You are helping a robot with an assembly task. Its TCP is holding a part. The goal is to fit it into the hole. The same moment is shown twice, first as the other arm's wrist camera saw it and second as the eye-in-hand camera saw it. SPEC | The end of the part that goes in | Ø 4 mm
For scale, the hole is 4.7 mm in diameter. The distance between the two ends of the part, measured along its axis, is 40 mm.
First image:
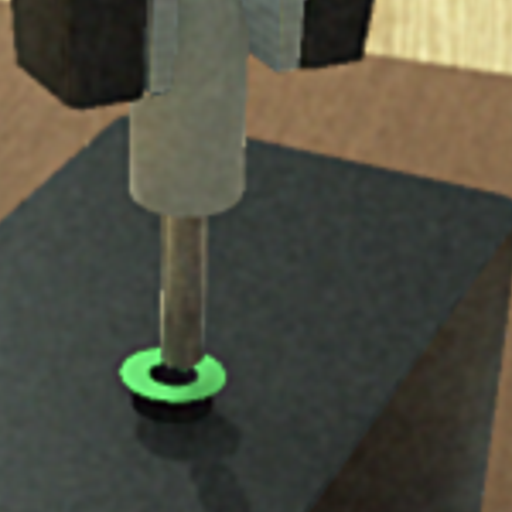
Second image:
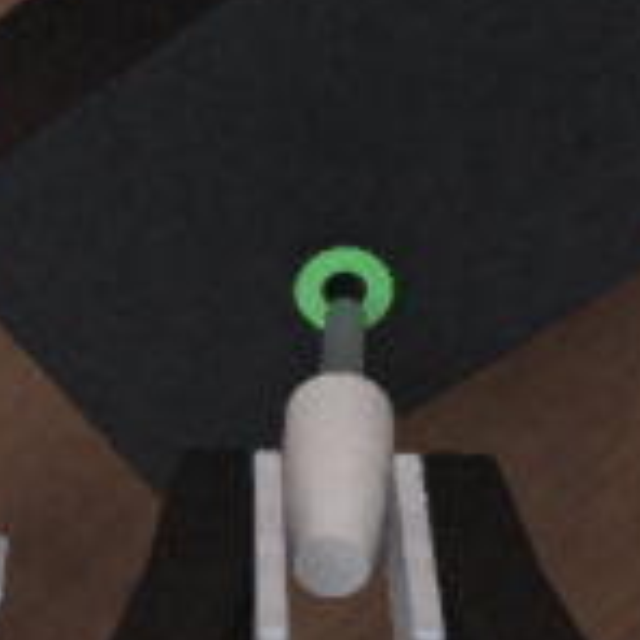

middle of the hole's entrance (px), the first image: x=173, y=374
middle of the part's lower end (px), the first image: x=182, y=361
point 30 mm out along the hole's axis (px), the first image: x=192, y=68
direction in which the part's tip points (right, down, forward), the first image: [-0.01, 0.80, 0.60]
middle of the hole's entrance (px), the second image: x=344, y=290
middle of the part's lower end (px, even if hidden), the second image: x=344, y=312
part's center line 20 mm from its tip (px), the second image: x=338, y=430
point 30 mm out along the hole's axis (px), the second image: x=359, y=456
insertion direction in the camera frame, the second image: [0.00, -0.47, 0.88]
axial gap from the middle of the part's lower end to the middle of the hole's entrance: 0.21 cm
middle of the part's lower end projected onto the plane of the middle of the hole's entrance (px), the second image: x=343, y=302
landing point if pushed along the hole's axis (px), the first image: x=180, y=381
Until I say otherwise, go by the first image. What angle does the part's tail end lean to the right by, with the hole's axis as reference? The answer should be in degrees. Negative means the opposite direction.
-1.9
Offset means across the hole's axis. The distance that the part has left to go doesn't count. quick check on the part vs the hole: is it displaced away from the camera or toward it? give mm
toward the camera, 1.1 mm
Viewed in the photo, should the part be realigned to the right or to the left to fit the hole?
Left
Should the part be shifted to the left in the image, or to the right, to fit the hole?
It should be shifted to the left.
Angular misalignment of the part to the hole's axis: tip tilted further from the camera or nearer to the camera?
further
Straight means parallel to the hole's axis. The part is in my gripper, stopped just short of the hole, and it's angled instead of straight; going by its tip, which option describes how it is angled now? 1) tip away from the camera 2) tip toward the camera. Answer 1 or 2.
1
